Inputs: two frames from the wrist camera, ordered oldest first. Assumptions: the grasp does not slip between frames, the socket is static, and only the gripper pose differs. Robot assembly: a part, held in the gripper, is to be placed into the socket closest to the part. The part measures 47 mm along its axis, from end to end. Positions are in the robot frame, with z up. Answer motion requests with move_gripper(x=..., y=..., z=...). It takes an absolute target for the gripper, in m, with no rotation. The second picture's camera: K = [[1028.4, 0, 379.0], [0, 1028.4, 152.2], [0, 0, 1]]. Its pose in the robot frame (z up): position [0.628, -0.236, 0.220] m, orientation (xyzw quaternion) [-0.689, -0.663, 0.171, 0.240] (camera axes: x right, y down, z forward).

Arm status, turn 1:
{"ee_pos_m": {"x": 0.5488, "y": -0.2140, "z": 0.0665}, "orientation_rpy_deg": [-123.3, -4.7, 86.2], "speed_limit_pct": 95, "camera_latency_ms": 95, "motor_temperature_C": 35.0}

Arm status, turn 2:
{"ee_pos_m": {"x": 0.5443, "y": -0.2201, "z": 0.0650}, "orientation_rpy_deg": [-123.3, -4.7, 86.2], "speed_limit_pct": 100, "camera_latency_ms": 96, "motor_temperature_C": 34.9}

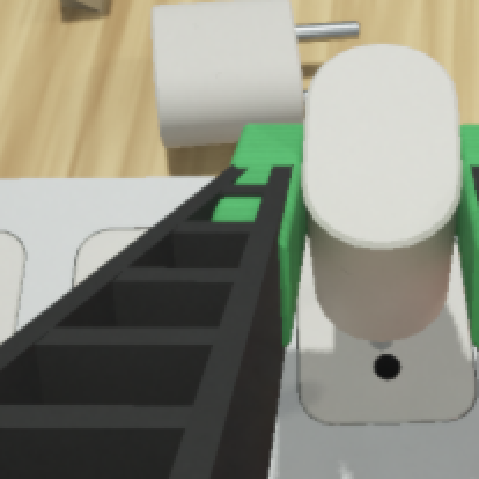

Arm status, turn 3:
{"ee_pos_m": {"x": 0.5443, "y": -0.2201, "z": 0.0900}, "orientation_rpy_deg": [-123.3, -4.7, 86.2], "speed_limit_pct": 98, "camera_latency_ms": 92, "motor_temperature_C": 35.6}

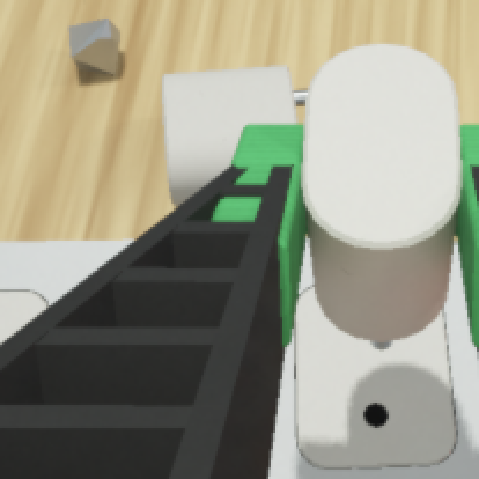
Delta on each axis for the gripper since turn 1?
{"x": -0.0045, "y": -0.0061, "z": 0.0235}
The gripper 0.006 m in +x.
move_gripper(x=0.5503, y=-0.2201, z=0.0900)
